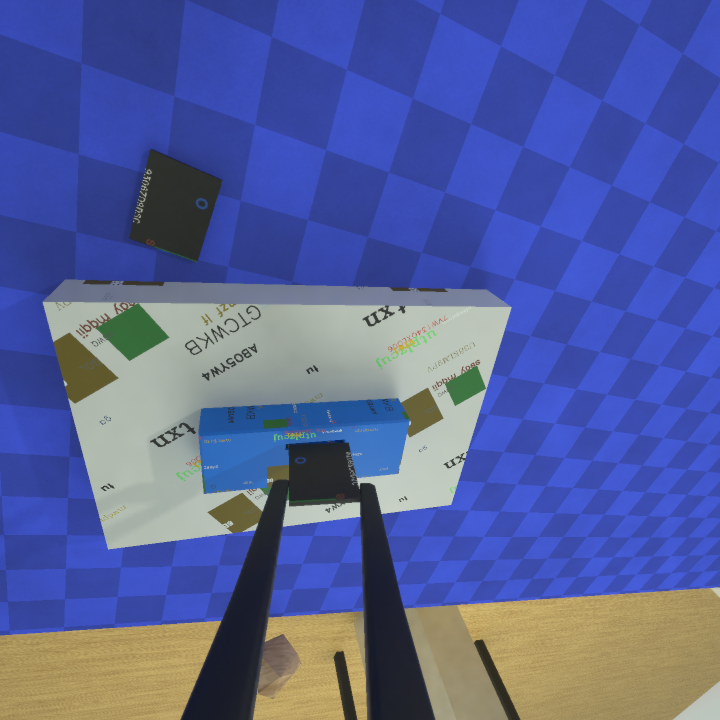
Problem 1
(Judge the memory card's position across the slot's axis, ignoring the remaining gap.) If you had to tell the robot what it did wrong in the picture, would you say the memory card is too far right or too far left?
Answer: I'd say it's too far right.
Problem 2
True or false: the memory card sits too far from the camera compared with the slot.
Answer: False
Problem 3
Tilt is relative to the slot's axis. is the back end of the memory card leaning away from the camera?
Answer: no
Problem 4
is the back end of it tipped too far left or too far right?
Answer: left
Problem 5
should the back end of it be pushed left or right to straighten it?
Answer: right
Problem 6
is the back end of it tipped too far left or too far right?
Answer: left
